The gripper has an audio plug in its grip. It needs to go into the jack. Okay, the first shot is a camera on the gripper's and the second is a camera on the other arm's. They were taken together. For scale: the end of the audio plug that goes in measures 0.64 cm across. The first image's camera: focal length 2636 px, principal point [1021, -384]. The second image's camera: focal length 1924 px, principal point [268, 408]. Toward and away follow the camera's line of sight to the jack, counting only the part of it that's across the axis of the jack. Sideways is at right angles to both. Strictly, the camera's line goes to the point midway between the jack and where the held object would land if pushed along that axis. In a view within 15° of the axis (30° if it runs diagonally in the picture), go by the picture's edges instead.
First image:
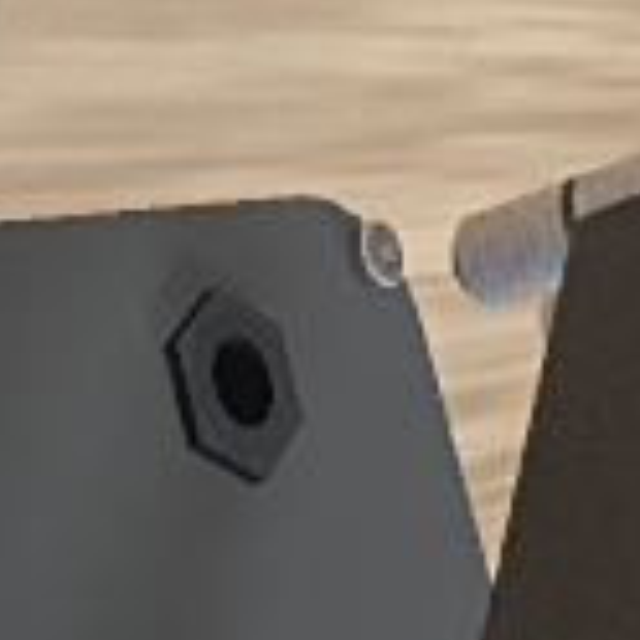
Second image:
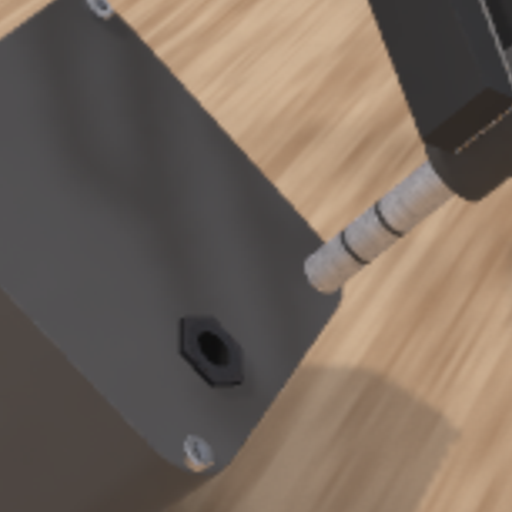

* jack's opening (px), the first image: [242, 382]
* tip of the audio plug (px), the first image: [469, 265]
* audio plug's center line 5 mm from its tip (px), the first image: [534, 242]
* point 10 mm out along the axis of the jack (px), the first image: [362, 336]
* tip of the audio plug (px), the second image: [316, 278]
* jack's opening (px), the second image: [213, 349]
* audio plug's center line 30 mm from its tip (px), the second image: [455, 166]
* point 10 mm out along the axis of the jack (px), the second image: [256, 316]
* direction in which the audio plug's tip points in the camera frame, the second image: [-0.64, 0.49, 0.59]
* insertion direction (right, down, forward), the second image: [-0.66, 0.49, 0.57]
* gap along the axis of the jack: 20.8 mm
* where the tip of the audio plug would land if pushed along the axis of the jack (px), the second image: [226, 348]
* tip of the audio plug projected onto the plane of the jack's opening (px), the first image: [213, 364]
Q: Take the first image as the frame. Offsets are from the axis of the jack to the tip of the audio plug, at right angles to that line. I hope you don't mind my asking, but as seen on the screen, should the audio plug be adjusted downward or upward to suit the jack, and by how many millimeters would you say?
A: Downward, 1.9 mm
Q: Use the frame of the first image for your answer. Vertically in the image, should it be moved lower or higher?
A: Lower
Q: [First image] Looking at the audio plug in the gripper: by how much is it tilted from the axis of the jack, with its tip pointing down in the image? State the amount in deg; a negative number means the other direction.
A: -1.1
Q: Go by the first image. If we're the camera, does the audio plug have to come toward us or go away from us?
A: away from us
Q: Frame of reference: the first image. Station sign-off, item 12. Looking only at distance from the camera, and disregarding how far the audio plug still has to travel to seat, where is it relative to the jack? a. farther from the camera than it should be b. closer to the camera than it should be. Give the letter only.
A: b
